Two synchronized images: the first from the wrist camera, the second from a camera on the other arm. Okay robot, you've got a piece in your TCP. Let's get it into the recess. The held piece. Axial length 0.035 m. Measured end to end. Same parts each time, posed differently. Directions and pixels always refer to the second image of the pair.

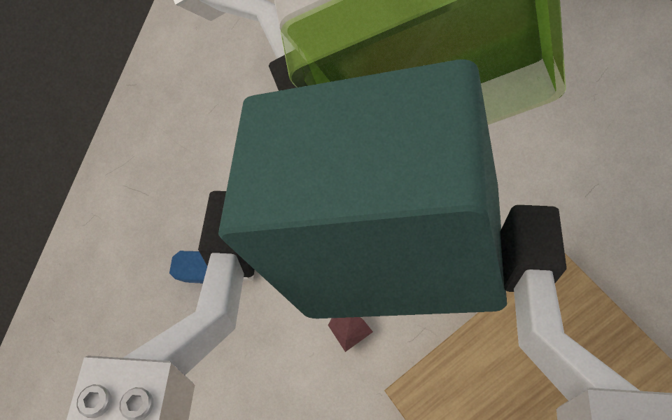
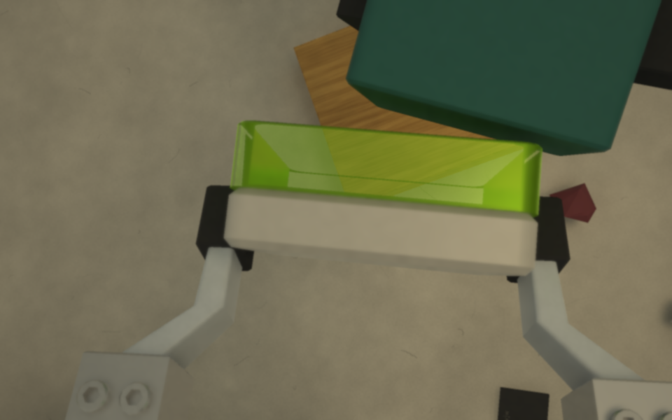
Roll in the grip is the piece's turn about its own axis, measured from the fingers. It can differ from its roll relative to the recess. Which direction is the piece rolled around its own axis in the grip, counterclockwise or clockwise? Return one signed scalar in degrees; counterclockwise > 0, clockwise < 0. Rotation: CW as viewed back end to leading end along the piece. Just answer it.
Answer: +17
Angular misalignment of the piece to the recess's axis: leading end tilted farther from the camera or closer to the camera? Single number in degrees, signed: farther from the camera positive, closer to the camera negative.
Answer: +12
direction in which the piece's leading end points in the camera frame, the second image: [-0.27, 0.95, 0.13]

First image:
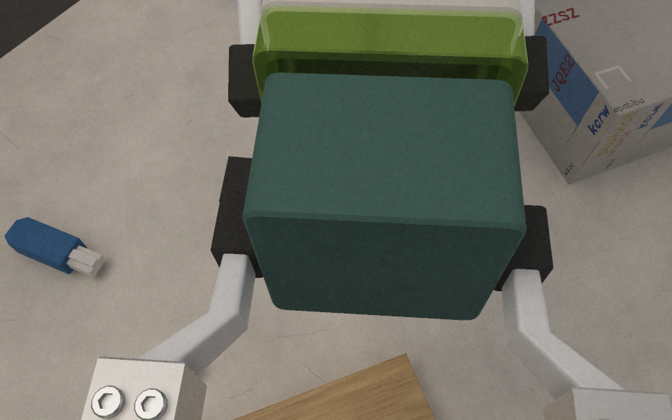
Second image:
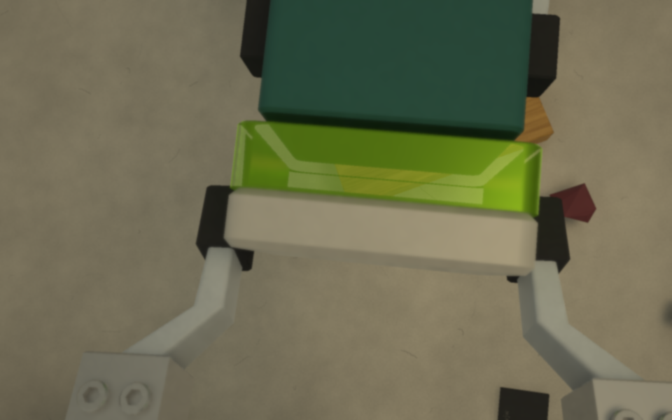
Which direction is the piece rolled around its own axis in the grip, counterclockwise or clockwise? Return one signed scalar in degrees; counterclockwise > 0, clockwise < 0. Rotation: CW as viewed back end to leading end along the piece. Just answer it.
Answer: 0
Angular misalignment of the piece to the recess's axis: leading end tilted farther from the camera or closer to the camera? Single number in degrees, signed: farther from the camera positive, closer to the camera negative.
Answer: 0
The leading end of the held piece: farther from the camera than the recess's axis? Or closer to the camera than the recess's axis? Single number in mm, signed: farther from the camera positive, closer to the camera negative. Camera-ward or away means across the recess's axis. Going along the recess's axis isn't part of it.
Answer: 0.0
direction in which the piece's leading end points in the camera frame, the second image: [-0.10, 0.99, -0.10]
